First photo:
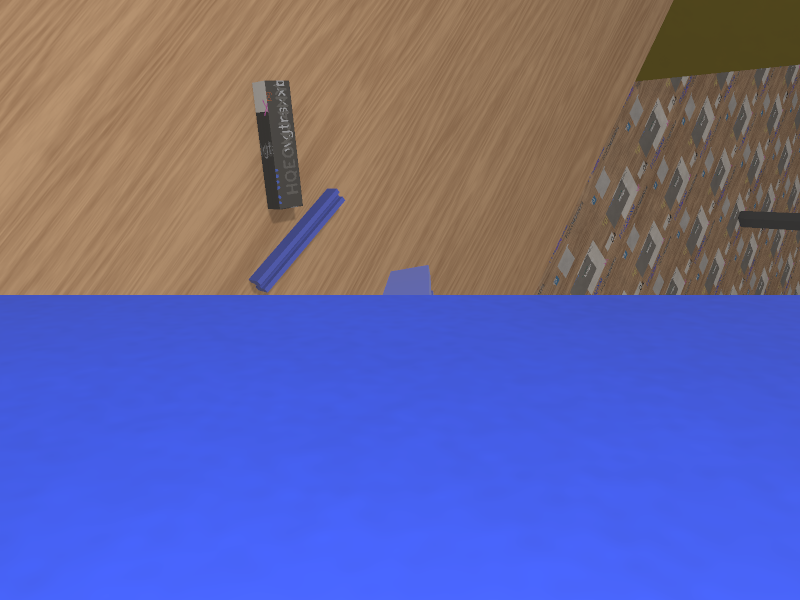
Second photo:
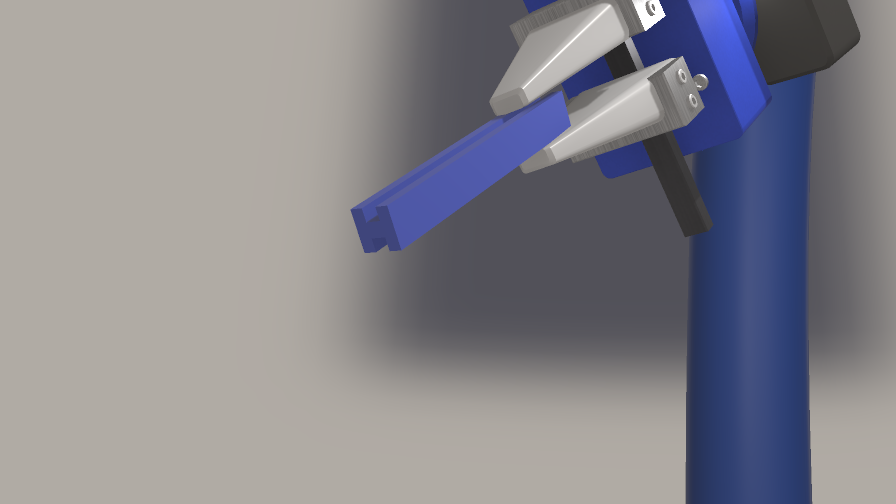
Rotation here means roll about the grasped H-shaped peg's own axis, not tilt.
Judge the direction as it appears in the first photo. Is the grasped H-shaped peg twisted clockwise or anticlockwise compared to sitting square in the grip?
anticlockwise

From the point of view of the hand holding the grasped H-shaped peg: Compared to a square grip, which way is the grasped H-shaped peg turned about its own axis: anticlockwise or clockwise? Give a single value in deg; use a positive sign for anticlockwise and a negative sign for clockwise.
+10

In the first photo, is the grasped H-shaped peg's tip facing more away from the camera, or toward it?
away
